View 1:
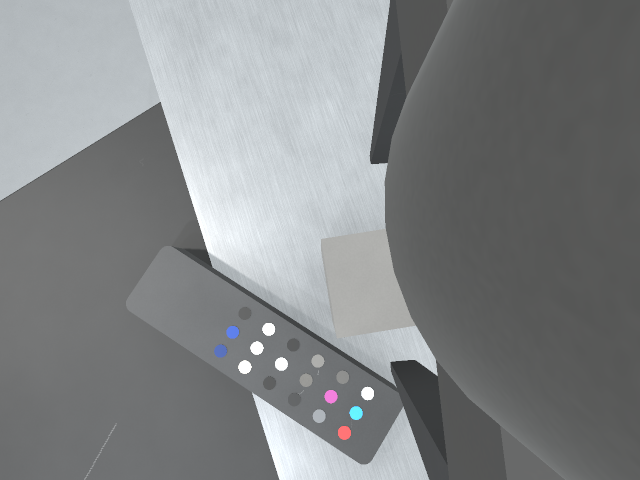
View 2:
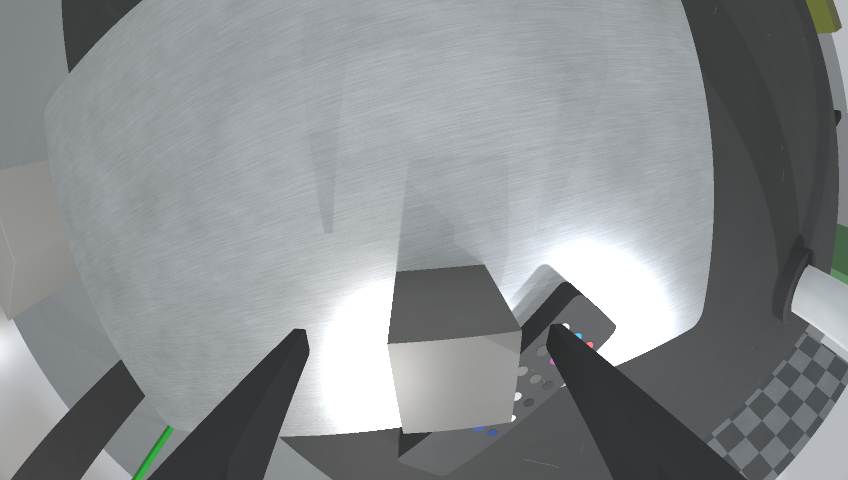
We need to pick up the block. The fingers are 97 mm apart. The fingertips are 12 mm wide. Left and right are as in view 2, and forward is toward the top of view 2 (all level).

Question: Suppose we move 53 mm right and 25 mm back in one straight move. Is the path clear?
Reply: No

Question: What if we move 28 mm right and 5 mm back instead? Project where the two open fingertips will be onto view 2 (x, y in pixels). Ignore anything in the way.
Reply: (377, 352) and (601, 336)

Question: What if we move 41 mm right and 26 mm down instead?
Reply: (411, 309) and (599, 299)

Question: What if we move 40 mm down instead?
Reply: (330, 295) and (519, 292)

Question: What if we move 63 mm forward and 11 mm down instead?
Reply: (296, 175) and (557, 175)

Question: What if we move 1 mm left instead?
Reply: (304, 339) and (545, 335)

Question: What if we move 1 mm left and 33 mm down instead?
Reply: (324, 301) and (521, 299)

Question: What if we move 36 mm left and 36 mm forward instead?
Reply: (212, 253) and (466, 252)

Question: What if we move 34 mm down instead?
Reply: (327, 300) and (523, 297)
